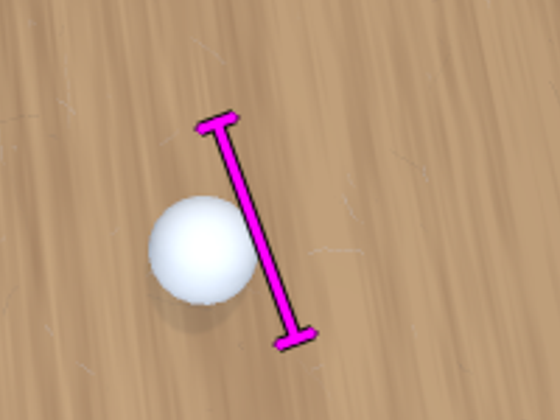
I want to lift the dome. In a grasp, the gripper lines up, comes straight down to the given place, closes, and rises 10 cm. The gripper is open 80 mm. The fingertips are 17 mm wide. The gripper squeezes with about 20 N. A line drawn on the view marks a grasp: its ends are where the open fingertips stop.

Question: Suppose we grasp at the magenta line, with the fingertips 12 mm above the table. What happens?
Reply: It slips out as the fingers close.
